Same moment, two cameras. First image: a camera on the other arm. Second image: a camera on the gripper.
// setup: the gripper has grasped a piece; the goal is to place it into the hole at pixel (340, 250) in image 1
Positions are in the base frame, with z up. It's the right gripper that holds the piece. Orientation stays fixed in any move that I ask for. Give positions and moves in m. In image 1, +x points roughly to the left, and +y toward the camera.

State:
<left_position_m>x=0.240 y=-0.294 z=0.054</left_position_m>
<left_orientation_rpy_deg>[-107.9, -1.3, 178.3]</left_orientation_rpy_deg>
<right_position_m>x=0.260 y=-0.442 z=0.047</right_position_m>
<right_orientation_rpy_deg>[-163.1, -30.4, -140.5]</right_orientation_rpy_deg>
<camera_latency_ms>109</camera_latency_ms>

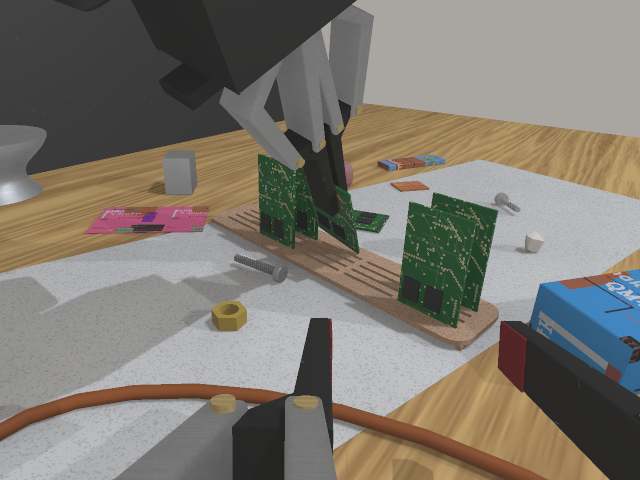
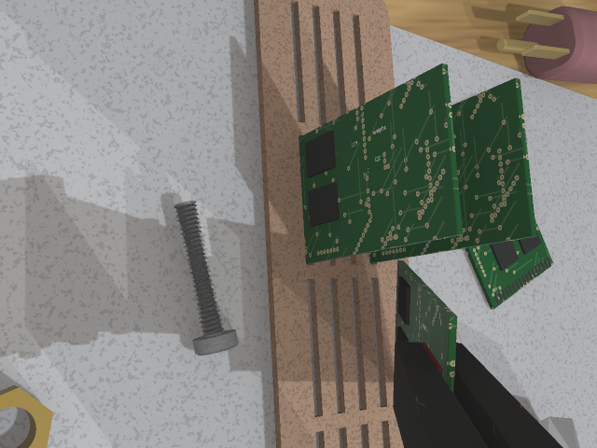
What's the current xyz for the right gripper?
x=0.260 y=-0.442 z=0.047
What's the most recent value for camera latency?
109 ms
